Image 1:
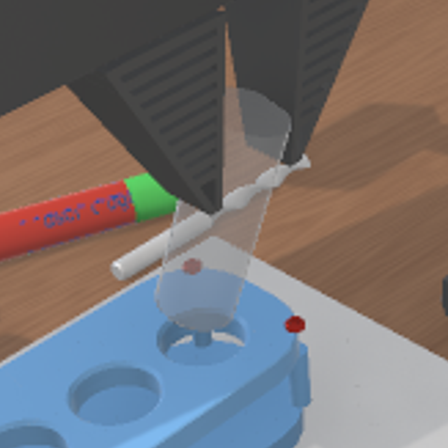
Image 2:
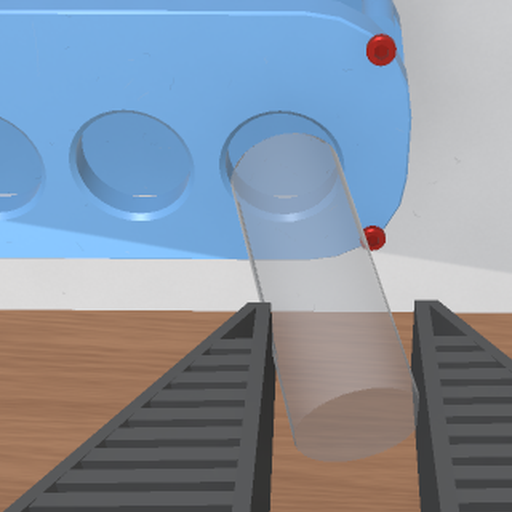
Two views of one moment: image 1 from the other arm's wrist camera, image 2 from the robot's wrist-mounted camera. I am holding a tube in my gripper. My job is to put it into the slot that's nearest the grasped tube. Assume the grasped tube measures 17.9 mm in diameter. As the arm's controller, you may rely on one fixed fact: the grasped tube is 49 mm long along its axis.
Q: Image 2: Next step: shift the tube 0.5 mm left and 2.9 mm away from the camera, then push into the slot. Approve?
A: No. Tilt the tube's rear end 15 degrees left and 12 degrees towards the camera, pivoting on its tip. Then make that move, and push it straight in.
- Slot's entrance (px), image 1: (203, 335)
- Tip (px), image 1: (193, 307)
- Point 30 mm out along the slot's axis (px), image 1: (187, 222)
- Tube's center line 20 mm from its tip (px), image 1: (214, 233)
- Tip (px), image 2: (284, 172)
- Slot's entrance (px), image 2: (282, 168)
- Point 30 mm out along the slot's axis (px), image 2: (274, 274)
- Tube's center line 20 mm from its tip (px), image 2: (311, 264)
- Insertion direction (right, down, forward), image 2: [0.01, -0.68, 0.73]
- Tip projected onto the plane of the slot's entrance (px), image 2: (286, 153)
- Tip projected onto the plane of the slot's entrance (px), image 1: (197, 329)
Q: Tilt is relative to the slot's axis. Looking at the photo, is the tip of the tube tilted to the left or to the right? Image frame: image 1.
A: To the left.
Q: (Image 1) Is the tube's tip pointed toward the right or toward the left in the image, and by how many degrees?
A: Toward the left, 19°
